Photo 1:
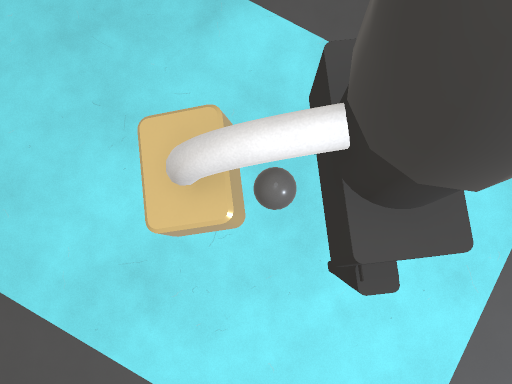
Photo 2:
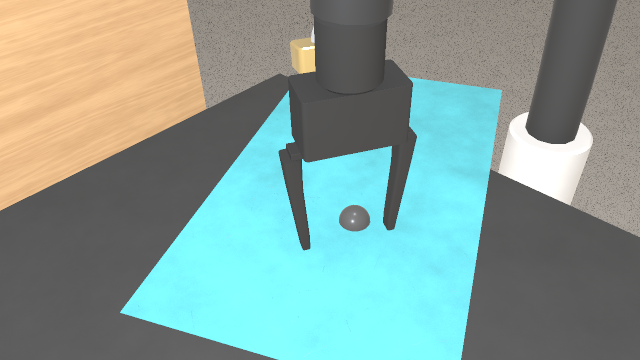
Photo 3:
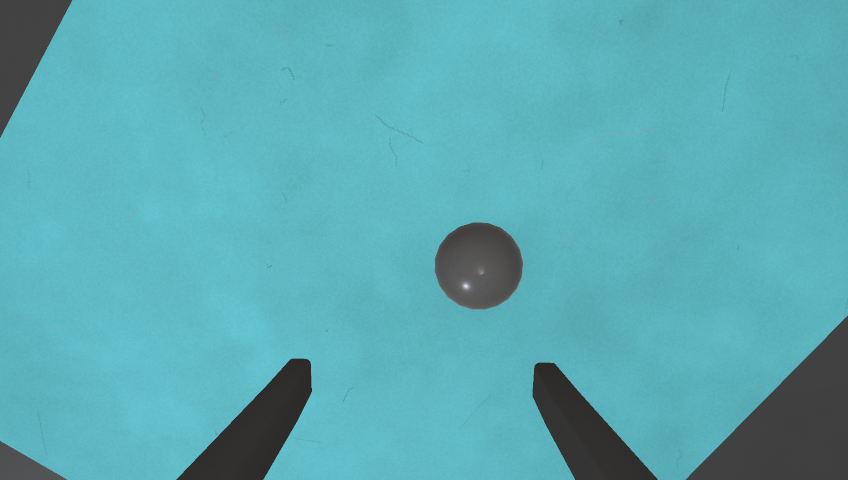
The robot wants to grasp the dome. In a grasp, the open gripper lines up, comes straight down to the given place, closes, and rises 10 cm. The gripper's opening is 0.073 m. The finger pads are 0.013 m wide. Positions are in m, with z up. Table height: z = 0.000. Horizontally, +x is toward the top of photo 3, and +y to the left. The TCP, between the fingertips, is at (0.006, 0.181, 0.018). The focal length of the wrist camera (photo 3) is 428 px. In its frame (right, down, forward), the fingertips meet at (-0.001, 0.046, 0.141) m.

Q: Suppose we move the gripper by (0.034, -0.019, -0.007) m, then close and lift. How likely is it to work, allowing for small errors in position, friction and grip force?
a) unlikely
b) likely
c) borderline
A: a
